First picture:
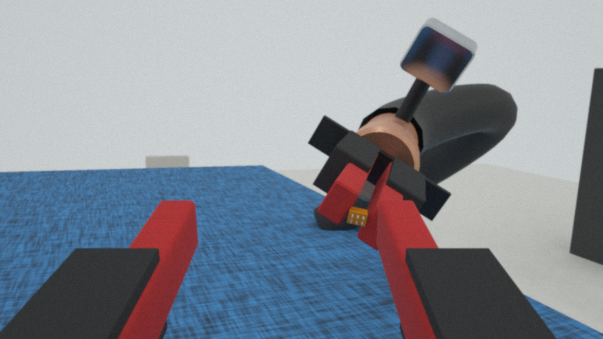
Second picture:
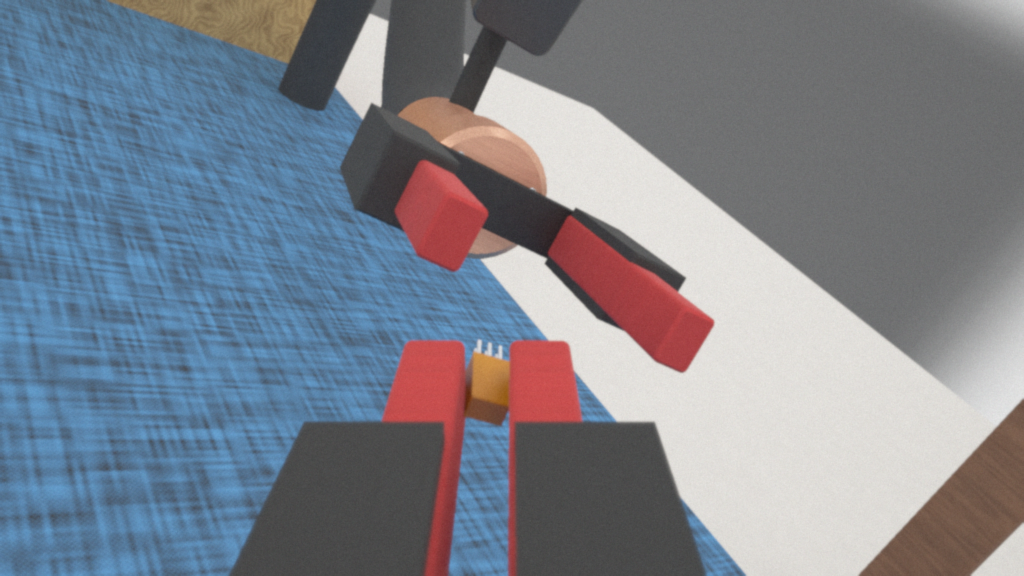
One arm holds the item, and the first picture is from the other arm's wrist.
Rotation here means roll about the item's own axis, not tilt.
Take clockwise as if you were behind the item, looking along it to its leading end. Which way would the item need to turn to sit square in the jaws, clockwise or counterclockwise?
Counterclockwise

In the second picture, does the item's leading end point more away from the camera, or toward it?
Away

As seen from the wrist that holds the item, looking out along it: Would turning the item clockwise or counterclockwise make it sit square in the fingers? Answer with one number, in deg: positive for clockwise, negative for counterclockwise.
-20

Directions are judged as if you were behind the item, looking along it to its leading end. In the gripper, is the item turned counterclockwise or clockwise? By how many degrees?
Clockwise, 20°
